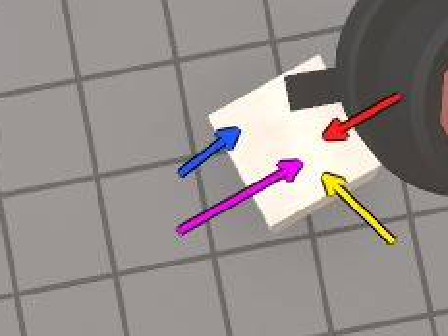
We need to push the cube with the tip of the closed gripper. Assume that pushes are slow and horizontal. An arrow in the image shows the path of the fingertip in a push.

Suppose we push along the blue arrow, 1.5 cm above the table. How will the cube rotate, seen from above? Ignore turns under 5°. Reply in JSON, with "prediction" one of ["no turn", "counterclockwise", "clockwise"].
{"prediction": "clockwise"}
